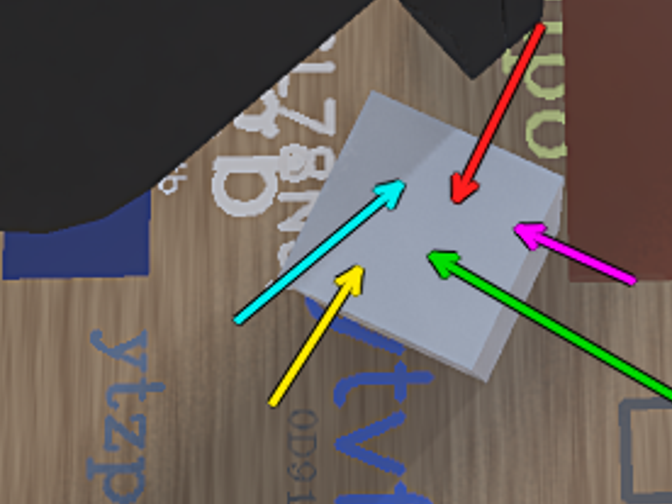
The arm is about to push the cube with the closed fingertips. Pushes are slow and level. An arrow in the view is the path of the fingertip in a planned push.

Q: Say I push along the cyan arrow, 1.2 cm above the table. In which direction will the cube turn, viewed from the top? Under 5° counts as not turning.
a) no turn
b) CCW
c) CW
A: c
